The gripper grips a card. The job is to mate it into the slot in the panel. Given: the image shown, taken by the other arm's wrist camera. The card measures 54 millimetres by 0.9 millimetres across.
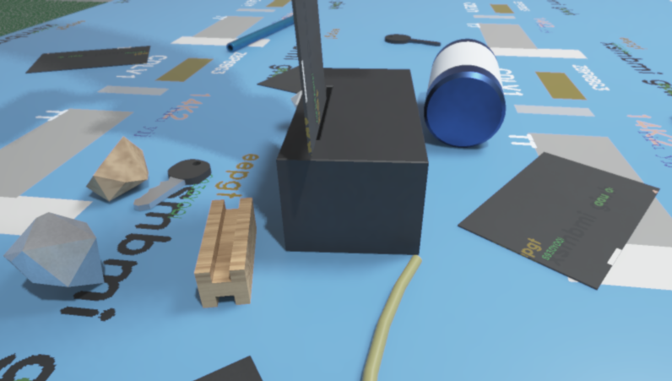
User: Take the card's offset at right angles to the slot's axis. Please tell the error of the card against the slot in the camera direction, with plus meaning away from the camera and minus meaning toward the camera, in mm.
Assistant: -27.4 mm
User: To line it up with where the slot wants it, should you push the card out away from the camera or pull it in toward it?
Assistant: Push out
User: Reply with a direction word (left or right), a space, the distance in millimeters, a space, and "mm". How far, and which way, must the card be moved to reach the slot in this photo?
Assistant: right 1.9 mm
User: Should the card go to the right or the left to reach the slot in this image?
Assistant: The right
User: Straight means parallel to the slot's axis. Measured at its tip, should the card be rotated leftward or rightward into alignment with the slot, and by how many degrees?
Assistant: Leftward, 3°
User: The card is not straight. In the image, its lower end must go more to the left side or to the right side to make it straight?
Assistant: left
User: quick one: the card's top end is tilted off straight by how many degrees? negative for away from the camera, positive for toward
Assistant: -4°
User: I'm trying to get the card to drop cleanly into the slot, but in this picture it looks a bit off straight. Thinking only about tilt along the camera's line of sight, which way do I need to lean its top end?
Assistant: Toward the camera
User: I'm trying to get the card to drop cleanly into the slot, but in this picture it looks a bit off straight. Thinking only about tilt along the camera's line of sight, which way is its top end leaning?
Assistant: Away from the camera
